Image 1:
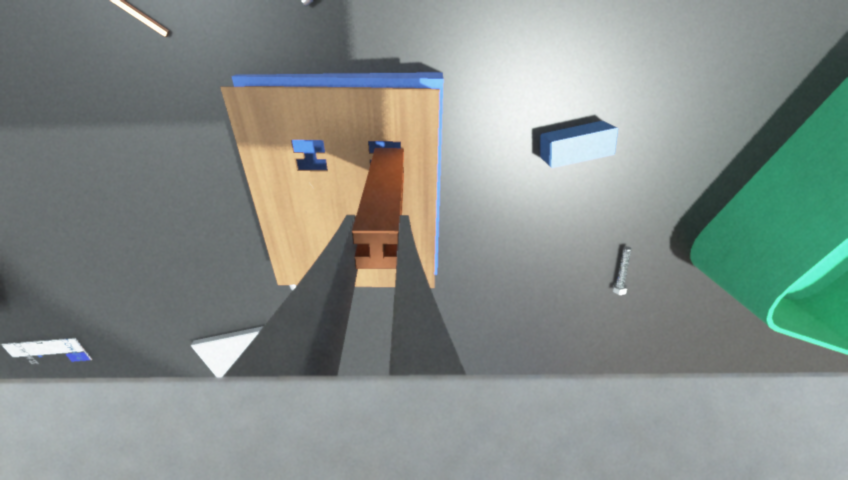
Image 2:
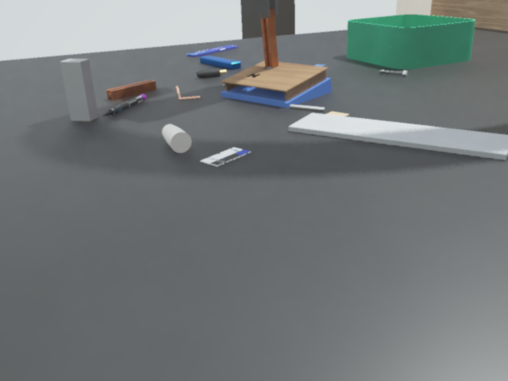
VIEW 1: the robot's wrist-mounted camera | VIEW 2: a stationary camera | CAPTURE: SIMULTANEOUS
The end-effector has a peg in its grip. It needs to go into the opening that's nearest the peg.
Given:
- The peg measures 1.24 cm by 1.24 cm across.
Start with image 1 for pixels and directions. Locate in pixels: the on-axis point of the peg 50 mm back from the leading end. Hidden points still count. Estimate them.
[381, 214]

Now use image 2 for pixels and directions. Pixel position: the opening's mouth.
[269, 67]

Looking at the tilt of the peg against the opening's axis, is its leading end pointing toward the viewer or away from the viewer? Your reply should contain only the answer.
toward

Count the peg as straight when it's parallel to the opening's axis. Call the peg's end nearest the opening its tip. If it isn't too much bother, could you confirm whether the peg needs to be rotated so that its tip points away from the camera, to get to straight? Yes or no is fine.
Yes

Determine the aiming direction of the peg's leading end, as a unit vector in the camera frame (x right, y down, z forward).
[0.11, 0.89, 0.45]

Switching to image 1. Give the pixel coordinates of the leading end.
[389, 161]

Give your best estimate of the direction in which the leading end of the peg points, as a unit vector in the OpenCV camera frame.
[-0.03, -0.55, 0.84]

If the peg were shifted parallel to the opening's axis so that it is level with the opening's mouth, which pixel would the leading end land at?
[390, 161]

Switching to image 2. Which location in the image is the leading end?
[272, 66]

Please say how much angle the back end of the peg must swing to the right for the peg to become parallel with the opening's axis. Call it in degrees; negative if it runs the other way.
-1

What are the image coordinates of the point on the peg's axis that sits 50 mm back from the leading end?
[268, 27]

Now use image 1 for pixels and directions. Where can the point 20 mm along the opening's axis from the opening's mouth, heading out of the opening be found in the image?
[379, 174]

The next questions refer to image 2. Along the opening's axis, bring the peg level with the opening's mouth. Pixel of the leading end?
[272, 67]

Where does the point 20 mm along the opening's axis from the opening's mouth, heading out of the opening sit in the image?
[268, 52]

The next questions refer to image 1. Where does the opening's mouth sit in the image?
[385, 157]

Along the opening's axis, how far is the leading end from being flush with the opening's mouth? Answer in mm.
0.6 mm

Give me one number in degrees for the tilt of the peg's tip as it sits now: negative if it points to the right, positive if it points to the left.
+3°
